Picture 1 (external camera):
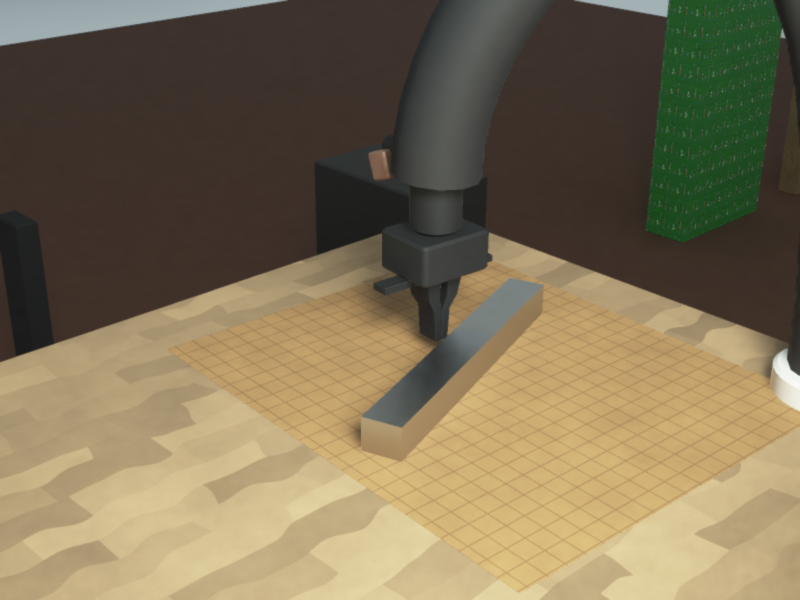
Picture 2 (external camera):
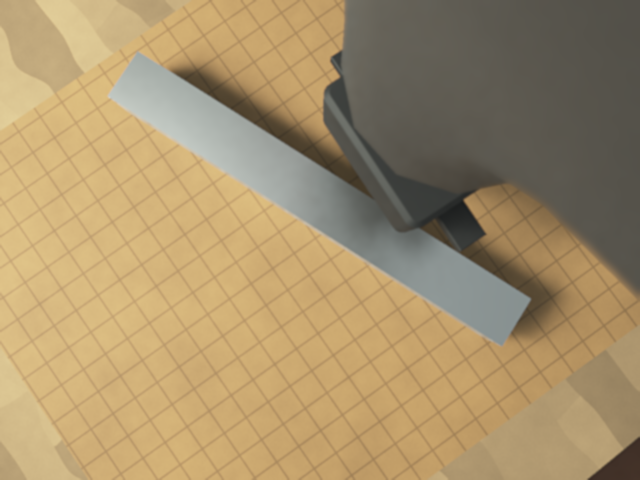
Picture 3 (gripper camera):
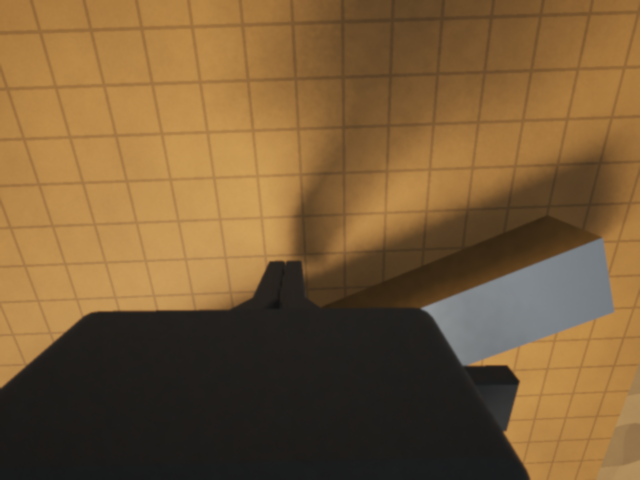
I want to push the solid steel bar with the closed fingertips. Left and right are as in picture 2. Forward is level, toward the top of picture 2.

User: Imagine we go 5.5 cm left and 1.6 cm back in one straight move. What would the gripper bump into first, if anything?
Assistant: The solid steel bar
